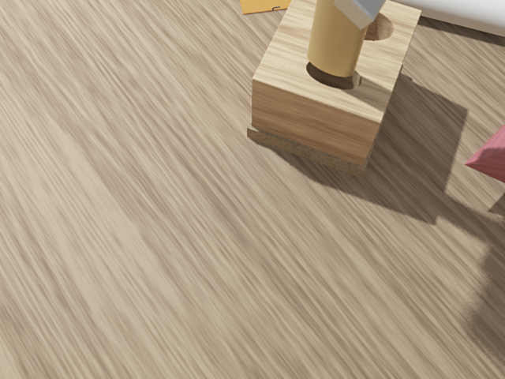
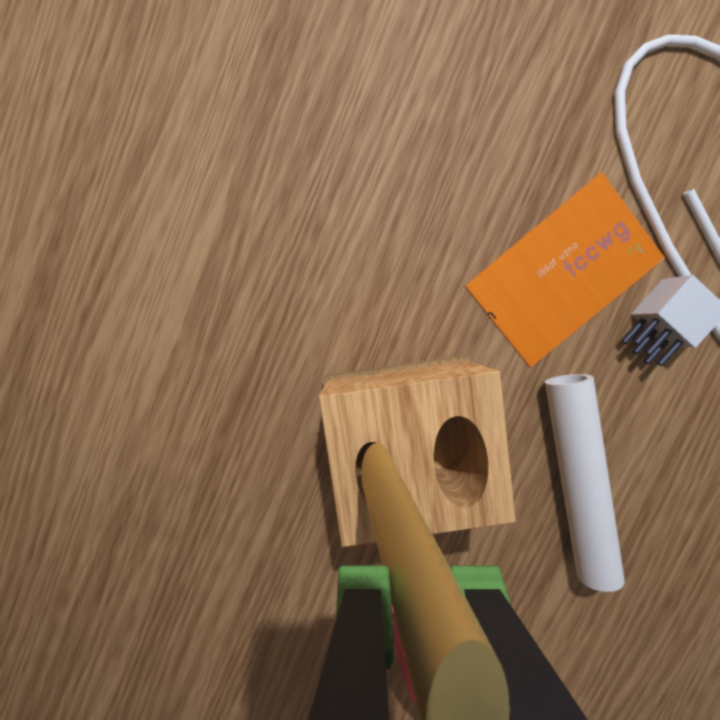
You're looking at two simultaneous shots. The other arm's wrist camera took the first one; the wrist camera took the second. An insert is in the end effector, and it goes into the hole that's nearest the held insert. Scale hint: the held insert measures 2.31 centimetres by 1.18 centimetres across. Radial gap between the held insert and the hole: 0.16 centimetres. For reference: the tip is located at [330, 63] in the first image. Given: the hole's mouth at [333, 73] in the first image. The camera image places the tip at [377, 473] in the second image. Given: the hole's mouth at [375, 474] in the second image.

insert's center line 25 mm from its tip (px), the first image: [340, 20]
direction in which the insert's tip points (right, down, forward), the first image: [-0.04, 0.49, 0.87]
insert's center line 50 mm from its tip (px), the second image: [407, 554]
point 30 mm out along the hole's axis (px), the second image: [380, 514]
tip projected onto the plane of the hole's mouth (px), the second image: [376, 467]
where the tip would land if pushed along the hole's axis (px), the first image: [328, 70]
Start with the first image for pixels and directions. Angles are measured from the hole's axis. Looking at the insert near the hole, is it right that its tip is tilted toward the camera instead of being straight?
Yes
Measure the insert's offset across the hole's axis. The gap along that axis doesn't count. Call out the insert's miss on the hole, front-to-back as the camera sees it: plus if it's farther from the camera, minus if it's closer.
+1.2 mm
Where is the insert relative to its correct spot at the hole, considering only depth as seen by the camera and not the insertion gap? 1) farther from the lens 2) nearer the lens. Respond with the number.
1
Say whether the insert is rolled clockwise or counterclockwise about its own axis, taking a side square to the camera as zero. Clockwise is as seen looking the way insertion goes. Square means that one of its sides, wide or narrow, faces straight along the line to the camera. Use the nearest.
clockwise
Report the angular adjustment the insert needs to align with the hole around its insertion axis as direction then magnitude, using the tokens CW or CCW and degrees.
CCW 8
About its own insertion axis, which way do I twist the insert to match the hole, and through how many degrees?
Counterclockwise, through 8 degrees.
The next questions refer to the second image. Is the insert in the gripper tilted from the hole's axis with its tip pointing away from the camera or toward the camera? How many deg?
0 degrees
